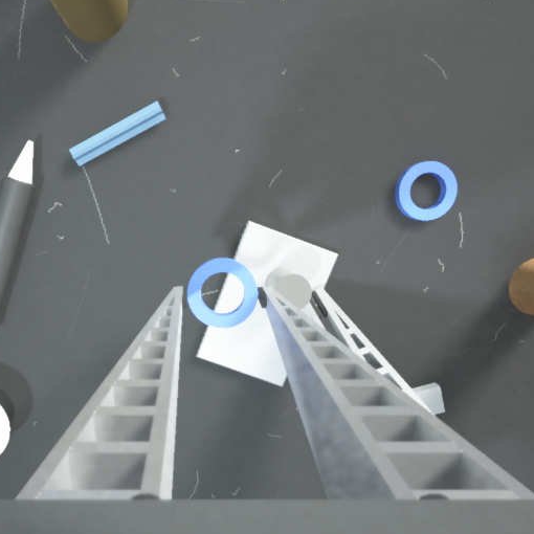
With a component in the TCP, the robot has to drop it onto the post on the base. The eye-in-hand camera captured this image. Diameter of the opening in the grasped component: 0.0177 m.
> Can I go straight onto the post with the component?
No. Tilt the component's tail end 4.0 degrees right, pivoting on its leading end. Shift the component 33 mm right and 3 mm down in the image. Then guide it straight on.
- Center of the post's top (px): (292, 293)
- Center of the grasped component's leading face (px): (222, 292)
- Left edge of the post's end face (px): (273, 293)
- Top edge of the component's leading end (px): (222, 257)
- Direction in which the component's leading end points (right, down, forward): [0.06, -0.16, 0.99]
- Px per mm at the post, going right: 2.2
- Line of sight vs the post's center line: 16.9 degrees
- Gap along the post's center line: 16 mm
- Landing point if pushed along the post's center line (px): (220, 285)
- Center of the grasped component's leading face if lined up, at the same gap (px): (301, 300)
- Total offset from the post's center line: 33 mm
